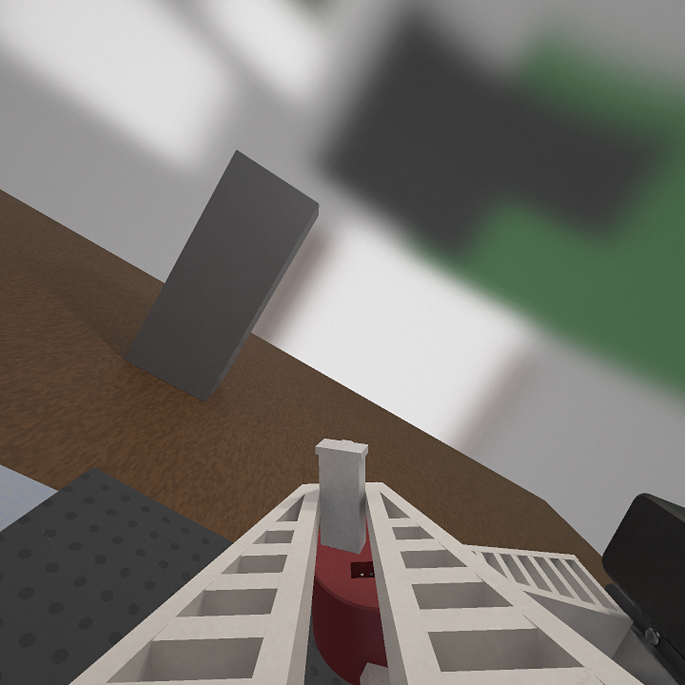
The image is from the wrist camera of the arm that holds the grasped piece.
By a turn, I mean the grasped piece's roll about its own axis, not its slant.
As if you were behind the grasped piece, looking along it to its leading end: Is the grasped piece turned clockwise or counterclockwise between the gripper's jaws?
Clockwise
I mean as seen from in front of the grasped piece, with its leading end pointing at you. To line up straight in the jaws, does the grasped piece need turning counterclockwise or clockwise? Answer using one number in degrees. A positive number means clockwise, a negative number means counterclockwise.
+22
